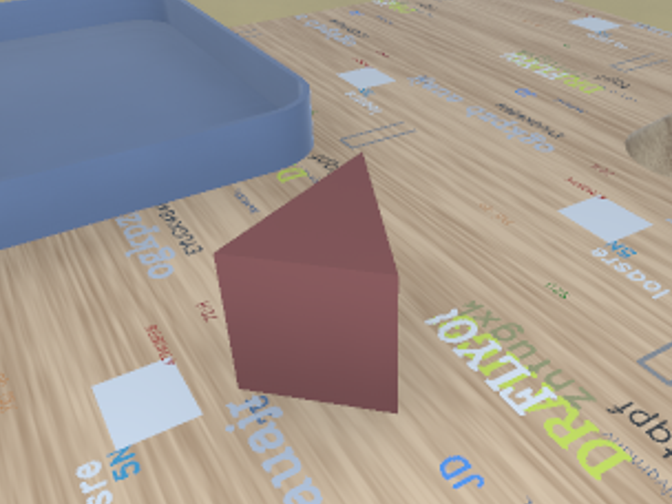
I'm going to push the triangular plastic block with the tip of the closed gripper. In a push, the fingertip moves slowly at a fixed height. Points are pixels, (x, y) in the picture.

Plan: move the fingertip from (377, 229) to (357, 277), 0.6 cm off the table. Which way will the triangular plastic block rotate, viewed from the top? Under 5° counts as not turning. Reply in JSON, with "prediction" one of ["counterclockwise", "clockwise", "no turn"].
{"prediction": "no turn"}
